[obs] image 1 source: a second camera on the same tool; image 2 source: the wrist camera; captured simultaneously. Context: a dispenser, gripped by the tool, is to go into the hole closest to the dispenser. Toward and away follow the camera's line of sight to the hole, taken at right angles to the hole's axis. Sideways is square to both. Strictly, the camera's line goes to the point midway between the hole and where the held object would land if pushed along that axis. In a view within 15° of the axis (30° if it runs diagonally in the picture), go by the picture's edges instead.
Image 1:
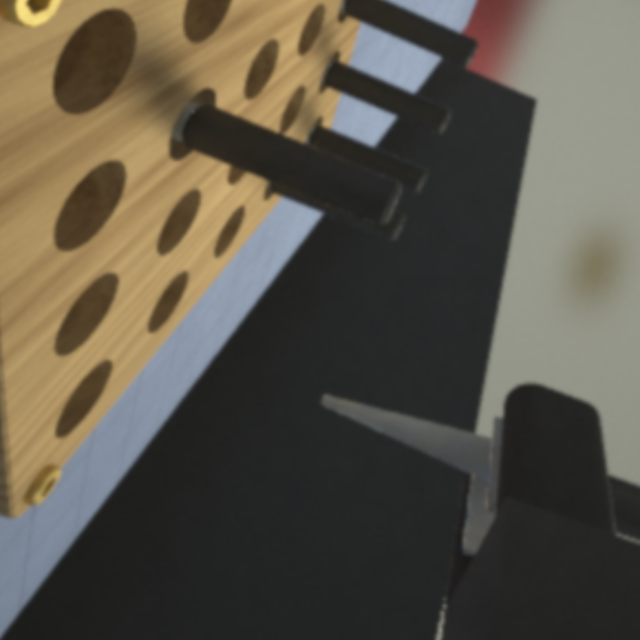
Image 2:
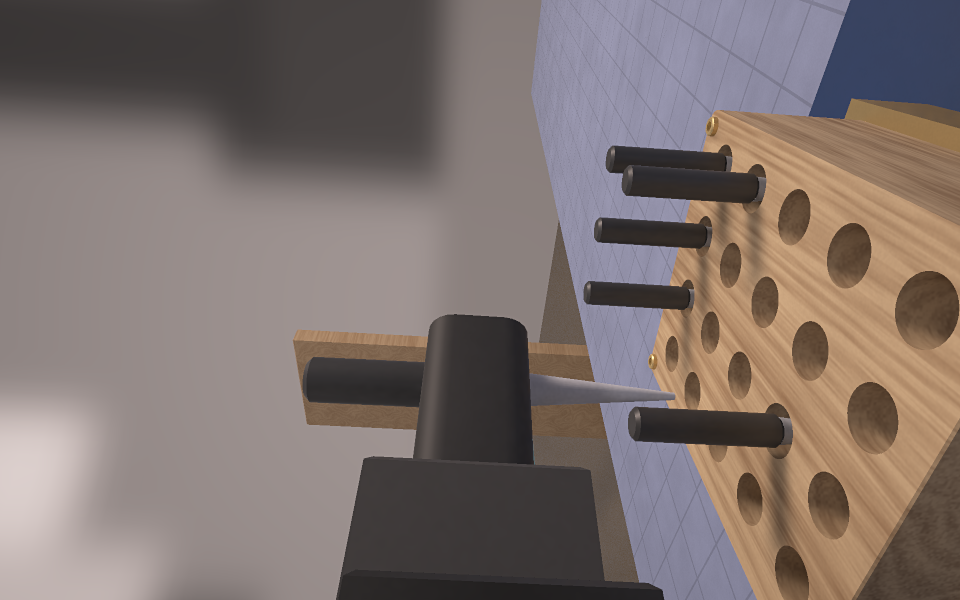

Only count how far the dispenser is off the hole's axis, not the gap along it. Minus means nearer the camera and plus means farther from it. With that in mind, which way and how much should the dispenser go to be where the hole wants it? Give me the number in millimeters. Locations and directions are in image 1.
-2.3 mm
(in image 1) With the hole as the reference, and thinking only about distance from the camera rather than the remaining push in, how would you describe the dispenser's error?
Further from the camera than the target
